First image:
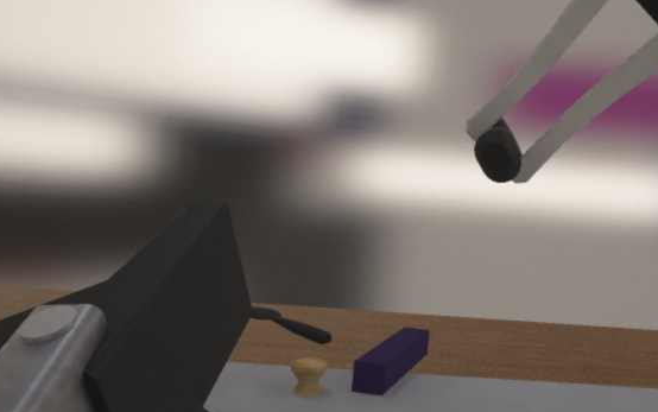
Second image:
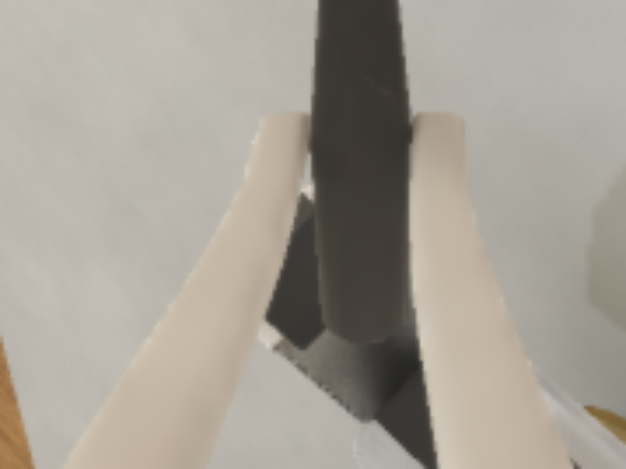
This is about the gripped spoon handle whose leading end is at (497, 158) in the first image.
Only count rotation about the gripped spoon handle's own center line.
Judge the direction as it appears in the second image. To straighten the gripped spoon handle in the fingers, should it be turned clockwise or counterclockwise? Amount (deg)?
Clockwise, 14 deg
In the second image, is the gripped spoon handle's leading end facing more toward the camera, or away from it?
Away
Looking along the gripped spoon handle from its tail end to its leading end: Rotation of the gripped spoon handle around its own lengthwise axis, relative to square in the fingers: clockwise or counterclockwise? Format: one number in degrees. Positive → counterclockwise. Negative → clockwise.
14
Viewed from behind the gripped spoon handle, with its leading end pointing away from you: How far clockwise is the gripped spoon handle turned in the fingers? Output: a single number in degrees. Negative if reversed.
-14
